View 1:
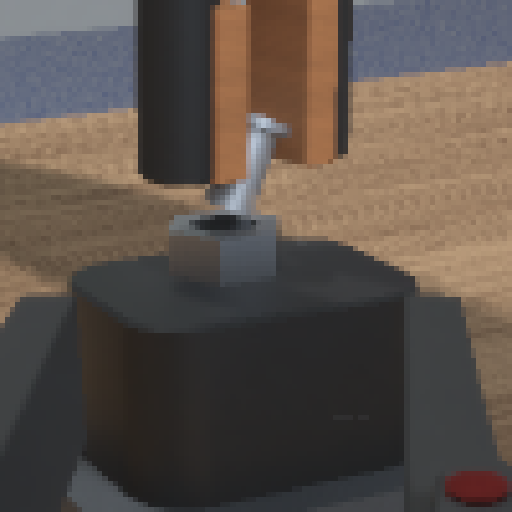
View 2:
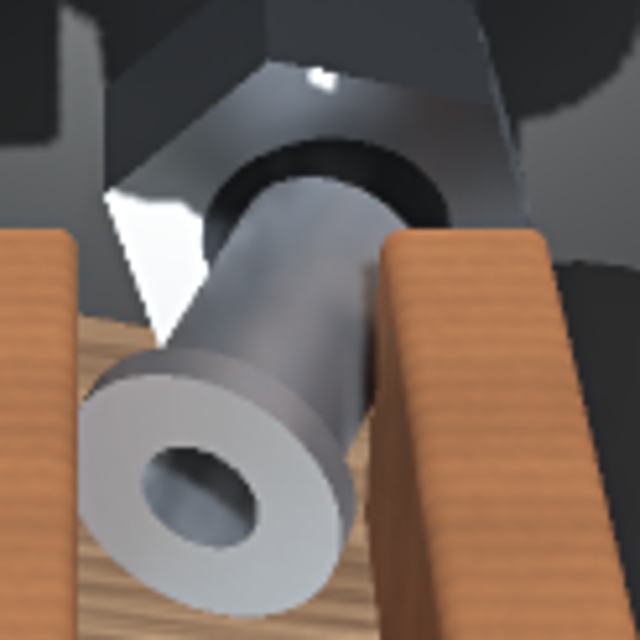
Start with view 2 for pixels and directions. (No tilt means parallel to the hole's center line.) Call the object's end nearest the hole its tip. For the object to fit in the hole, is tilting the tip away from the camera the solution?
No
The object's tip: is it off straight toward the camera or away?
Away, by 5°.
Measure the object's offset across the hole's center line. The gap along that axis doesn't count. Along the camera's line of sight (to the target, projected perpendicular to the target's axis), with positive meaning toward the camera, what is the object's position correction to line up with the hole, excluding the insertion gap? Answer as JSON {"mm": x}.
{"mm": -1}
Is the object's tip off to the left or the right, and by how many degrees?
The right, 23°
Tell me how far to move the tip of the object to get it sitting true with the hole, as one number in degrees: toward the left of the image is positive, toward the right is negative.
23°
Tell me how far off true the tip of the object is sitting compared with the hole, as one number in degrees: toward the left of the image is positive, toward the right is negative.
-23°
